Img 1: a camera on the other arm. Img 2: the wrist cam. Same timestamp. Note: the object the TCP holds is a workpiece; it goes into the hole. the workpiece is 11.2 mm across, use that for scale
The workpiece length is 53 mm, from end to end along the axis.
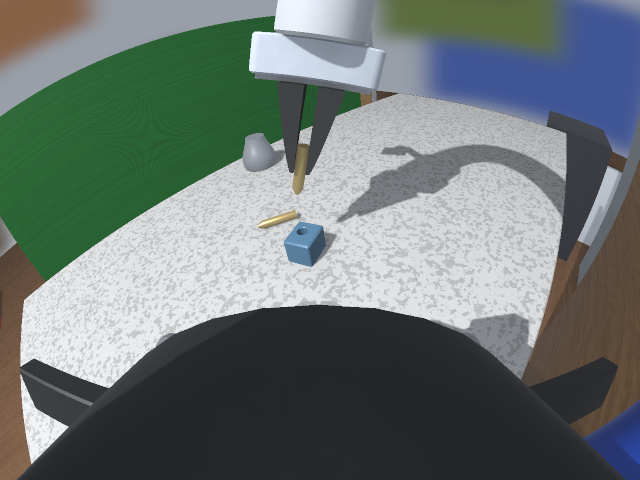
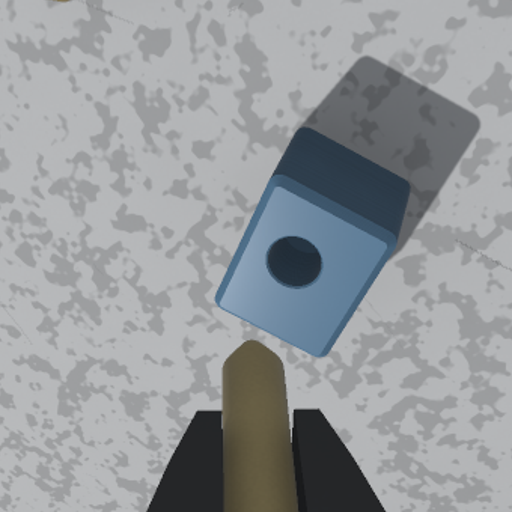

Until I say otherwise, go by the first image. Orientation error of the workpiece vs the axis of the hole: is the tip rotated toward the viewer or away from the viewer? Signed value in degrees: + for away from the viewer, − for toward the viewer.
3.8

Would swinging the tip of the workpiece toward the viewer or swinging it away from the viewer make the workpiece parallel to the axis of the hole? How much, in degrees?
Toward, 3.8 deg

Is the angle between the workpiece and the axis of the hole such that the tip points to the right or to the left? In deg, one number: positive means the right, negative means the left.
-15.6

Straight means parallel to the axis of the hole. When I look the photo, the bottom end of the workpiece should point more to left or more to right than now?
right

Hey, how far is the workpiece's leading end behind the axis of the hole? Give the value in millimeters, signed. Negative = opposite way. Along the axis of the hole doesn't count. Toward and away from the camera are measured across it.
6

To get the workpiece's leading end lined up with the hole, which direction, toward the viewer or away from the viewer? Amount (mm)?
Toward, 6 mm
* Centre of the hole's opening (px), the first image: [302, 231]
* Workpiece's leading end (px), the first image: [297, 193]
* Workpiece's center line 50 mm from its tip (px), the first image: [303, 148]
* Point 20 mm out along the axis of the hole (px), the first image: [299, 216]
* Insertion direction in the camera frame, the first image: [0.12, 0.77, 0.63]
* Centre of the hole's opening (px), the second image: [294, 262]
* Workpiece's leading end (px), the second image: [251, 349]
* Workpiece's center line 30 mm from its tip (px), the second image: [258, 460]
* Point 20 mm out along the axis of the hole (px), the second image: [274, 309]
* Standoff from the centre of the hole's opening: 44 mm
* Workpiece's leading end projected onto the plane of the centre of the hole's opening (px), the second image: [300, 238]
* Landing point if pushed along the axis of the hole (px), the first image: [303, 227]
